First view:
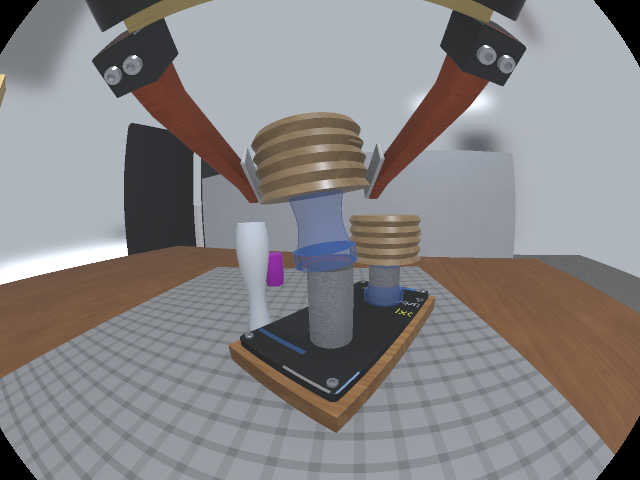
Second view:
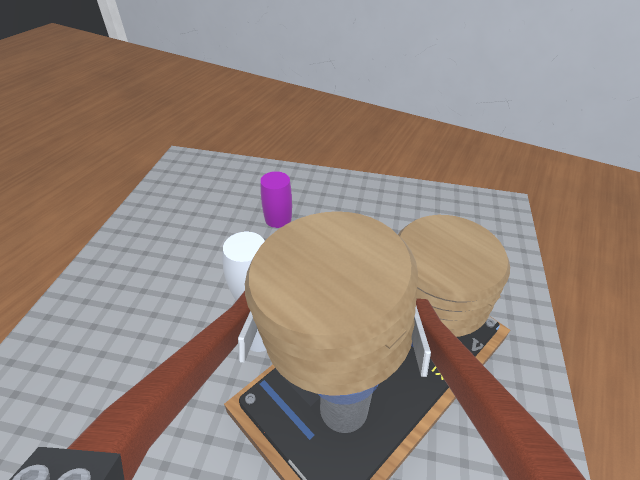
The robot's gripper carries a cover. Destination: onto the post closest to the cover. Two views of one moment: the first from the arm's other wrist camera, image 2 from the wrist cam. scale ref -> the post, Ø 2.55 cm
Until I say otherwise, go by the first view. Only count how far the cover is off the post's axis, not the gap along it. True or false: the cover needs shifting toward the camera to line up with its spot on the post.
False
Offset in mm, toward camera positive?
1.8 mm
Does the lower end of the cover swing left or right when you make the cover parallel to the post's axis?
left
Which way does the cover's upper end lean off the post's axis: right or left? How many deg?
7.4° left
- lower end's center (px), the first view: (326, 262)
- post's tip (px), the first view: (330, 265)
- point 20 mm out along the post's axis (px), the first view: (329, 229)
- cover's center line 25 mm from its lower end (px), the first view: (319, 216)
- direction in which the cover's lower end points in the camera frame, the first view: [0.16, 0.98, 0.14]
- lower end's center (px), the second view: (344, 368)
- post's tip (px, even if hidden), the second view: (349, 367)
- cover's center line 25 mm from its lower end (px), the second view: (340, 338)
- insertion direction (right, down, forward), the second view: [-0.02, 0.70, 0.71]
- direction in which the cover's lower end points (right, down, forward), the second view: [0.11, 0.70, 0.71]
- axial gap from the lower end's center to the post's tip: 2.3 mm
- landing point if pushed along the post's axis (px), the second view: (344, 370)
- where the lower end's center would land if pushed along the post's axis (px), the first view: (326, 266)
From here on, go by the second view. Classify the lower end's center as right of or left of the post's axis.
left
